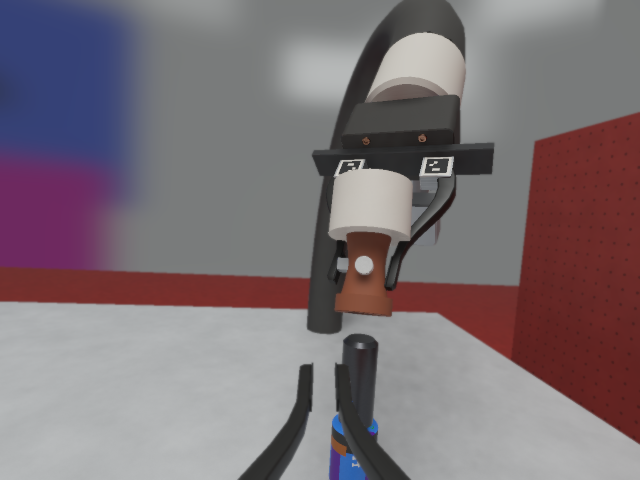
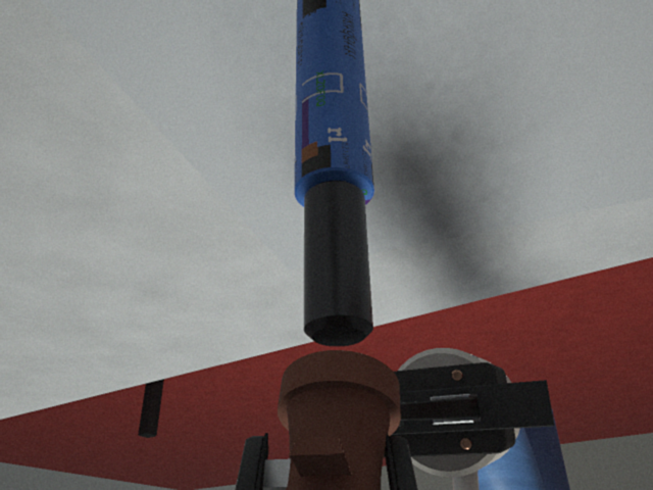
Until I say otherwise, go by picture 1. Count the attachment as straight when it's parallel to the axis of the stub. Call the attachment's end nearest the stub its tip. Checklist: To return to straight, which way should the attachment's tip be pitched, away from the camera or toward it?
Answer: The tip should be pitched 18° away from the camera.
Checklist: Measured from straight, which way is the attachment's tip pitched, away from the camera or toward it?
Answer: The tip is pitched 18° toward the camera.
